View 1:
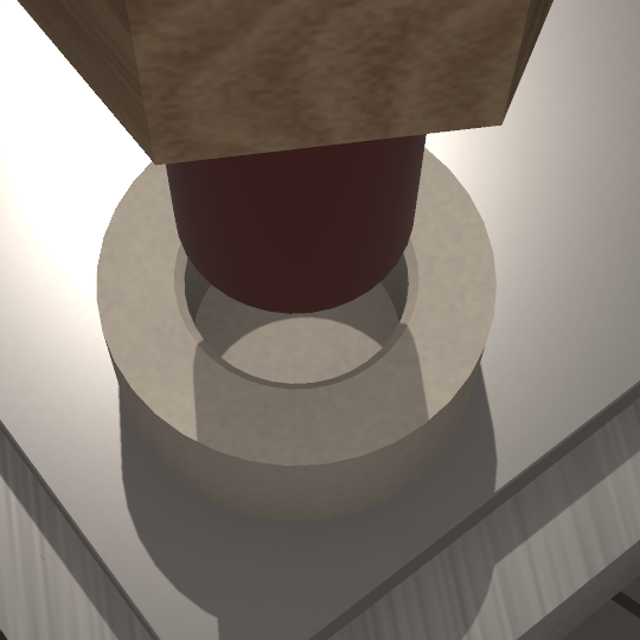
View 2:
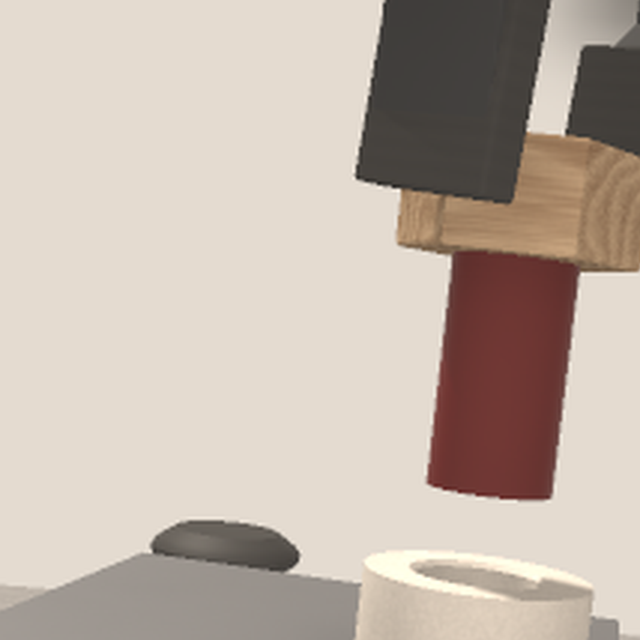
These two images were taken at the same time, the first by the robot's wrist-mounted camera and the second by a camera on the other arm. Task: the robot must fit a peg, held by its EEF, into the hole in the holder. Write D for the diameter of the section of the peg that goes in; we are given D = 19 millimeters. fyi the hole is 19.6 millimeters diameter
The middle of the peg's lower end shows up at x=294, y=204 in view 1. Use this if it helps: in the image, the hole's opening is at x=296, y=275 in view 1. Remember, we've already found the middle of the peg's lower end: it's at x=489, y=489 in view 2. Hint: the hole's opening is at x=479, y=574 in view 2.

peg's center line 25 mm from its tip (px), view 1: x=292, y=12
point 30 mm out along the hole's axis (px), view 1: x=295, y=81
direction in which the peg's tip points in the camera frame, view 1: [0.00, 0.41, 0.91]
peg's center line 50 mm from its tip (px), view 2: x=529, y=153
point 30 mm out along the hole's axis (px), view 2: x=503, y=375
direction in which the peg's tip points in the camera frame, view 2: [-0.12, 0.99, 0.07]
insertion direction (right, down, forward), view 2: [-0.12, 0.99, 0.07]
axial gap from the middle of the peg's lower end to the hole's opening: 13 mm
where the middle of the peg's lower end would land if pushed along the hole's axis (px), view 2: x=478, y=574
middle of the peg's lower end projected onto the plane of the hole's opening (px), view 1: x=295, y=276
